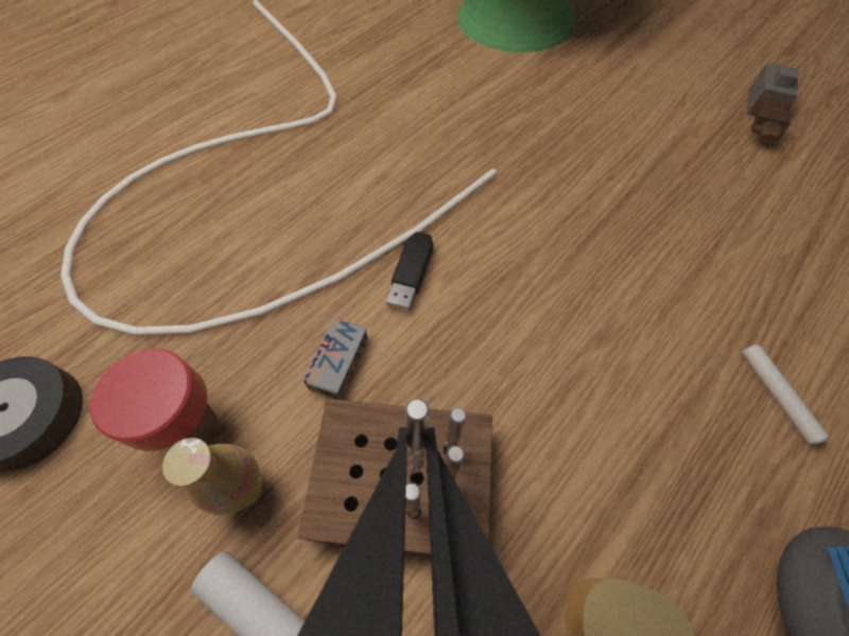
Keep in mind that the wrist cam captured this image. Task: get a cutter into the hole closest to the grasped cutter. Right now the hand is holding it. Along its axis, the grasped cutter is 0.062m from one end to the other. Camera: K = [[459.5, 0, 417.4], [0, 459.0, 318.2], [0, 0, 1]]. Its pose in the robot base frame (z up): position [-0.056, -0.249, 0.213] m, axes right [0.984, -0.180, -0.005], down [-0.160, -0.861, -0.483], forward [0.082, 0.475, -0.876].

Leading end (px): (416, 467)
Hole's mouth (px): (417, 477)
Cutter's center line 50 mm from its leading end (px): (416, 425)
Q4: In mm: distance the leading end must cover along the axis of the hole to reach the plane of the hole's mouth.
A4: Unclear from nearly end-on: roughly 17 to 36 mm. A side view would help.
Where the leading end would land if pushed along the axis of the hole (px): (416, 481)
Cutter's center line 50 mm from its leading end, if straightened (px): (414, 426)
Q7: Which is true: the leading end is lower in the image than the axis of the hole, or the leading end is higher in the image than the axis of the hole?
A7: Lower
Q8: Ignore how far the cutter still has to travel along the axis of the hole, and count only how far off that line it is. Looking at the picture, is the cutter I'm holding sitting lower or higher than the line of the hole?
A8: lower
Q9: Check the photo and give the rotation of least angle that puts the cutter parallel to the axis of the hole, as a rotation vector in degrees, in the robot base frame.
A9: [0, -1, 0]
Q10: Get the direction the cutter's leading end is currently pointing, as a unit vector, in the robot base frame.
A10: [-0.01, 0.00, -1.00]
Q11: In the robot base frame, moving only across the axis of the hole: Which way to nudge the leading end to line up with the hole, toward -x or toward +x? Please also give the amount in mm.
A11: +x, 0.3 mm
